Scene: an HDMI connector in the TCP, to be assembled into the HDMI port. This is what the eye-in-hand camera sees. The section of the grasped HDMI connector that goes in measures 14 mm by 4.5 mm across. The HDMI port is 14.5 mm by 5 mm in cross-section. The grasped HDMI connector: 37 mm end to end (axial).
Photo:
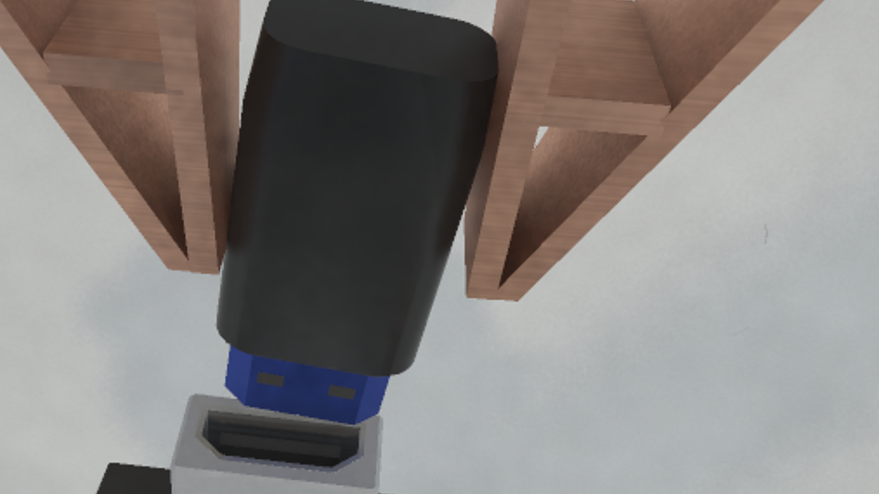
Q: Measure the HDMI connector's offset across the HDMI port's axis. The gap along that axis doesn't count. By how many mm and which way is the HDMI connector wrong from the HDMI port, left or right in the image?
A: 2 mm right
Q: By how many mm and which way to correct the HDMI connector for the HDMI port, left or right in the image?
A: 2 mm left
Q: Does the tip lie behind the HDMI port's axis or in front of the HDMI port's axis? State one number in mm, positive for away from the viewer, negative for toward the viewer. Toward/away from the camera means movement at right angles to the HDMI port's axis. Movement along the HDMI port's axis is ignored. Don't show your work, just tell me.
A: +1
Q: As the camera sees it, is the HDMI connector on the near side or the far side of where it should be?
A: the far side
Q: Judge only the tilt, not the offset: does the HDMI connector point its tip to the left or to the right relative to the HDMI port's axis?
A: Left
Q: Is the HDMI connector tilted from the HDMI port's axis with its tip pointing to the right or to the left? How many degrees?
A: Left, 5°
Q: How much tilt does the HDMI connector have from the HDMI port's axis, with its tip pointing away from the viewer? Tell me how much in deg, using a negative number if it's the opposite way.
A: 0
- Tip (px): (302, 398)
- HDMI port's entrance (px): (280, 439)
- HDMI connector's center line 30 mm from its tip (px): (364, 118)
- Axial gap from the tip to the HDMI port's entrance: 5 mm
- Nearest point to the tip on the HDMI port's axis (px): (282, 406)
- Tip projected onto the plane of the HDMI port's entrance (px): (299, 431)
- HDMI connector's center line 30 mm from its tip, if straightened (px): (324, 113)
